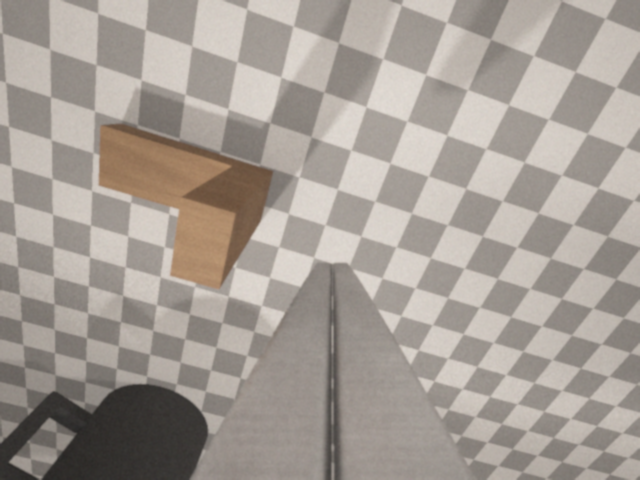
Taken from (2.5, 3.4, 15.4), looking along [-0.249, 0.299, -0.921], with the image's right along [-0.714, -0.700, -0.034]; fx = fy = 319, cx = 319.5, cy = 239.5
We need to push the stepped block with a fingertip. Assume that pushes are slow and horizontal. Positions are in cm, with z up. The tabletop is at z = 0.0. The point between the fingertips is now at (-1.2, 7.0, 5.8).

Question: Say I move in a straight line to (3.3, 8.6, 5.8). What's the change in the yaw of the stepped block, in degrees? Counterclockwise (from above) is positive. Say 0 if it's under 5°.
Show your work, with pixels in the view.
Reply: The push goes from (332, 269) to (199, 212).
In the view, it goes mostly left.
The center of mass is at (203, 193). Projected to the push's height, it's at (162, 221).
The push's line passes above the center of mass.
Pushing left, above the center of mass, turns it counterclockwise.
Answer: 13
